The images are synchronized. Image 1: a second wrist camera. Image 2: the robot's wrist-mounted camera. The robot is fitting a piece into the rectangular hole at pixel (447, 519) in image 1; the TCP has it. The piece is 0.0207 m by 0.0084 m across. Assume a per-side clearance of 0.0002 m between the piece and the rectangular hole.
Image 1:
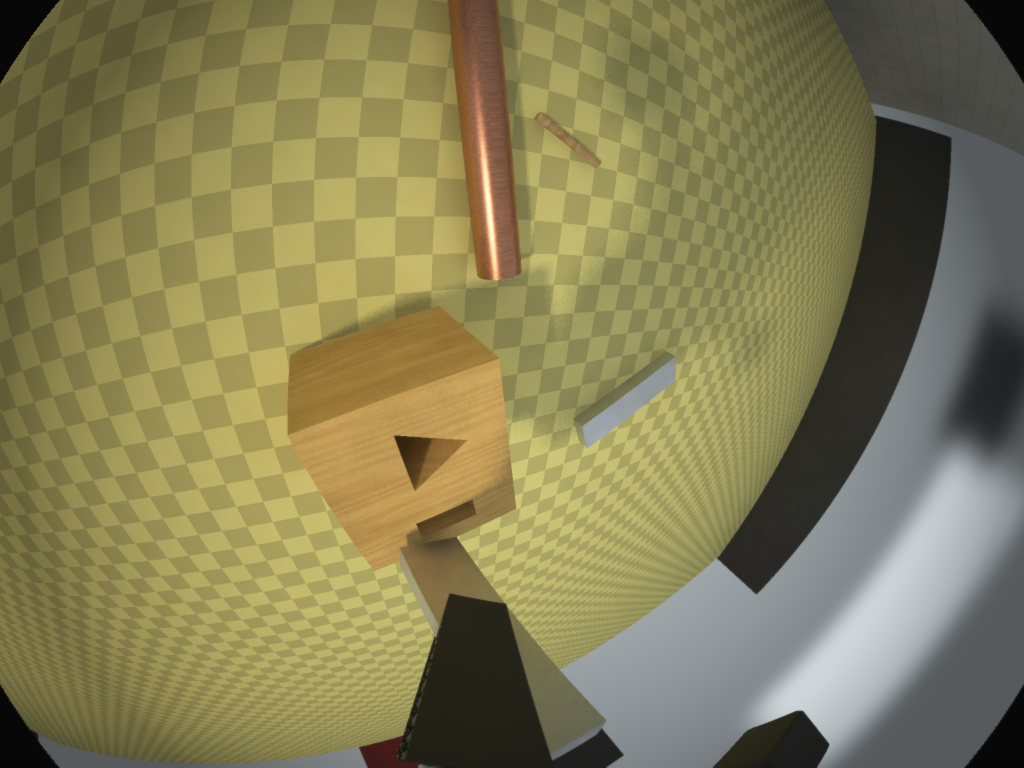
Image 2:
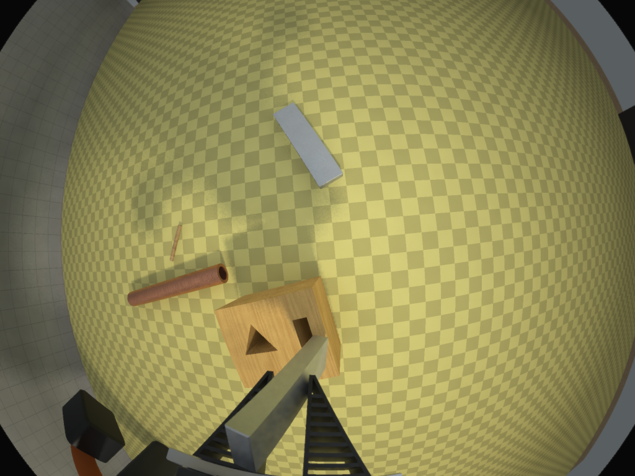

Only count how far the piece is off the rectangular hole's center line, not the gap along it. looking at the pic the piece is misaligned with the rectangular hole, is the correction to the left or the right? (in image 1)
to the right

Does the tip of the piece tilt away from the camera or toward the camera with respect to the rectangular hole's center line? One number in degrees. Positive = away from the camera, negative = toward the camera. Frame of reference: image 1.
+11

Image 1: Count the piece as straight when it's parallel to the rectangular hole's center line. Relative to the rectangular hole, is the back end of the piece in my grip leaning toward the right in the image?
Yes

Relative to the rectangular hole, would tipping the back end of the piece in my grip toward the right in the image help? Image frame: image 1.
No

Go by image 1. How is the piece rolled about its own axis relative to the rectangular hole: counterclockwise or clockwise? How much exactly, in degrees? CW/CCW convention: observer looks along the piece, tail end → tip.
Clockwise, 20°

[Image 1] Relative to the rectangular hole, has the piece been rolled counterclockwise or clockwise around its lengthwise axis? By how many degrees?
Clockwise, 20°

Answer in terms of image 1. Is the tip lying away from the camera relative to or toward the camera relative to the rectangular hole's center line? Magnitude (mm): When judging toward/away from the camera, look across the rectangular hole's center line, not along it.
Away, 6.1 mm

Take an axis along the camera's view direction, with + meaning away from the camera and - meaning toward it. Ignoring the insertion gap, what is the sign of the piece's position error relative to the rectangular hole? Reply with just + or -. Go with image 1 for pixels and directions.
+
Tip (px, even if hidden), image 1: (427, 550)
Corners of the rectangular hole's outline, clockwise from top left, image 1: (415, 523), (472, 499), (476, 514), (422, 537)
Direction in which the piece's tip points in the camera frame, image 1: [-0.51, -0.28, 0.81]
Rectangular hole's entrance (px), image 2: (304, 335)
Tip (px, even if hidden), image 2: (319, 351)
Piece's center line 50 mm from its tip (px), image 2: (282, 402)
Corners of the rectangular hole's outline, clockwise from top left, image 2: (292, 320), (306, 317), (317, 349), (302, 351)
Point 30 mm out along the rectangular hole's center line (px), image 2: (294, 358)
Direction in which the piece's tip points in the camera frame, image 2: [0.30, 0.03, 0.95]
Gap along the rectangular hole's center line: 4.4 mm
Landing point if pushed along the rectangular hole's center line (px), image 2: (320, 348)
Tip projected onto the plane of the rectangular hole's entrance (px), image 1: (423, 541)
